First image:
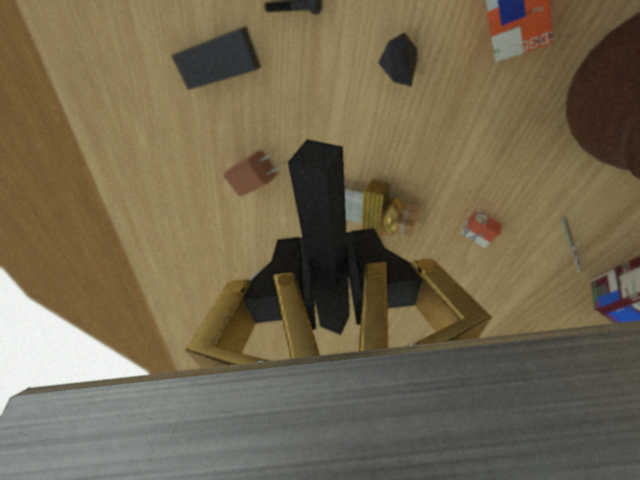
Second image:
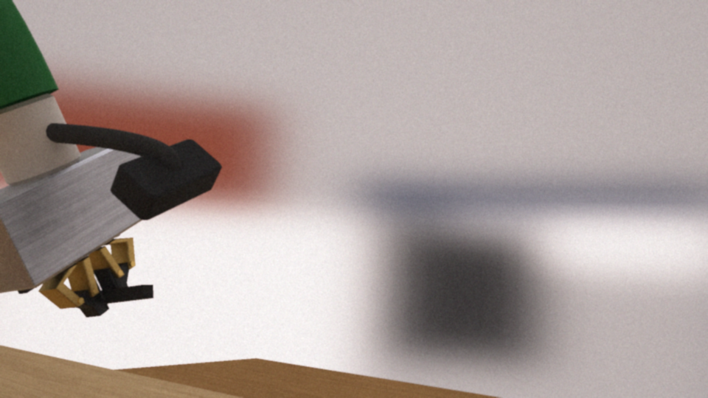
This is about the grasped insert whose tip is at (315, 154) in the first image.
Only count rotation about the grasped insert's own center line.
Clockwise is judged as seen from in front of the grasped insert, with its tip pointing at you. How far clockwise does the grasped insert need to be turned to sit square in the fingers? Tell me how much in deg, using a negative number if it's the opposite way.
-30
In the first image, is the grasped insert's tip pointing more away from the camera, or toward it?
Toward
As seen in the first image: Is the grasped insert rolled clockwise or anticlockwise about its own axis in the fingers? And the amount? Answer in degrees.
30° clockwise
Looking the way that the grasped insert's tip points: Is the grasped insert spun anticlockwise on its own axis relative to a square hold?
Yes
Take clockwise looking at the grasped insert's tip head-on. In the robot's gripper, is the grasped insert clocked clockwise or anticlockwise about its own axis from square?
Clockwise
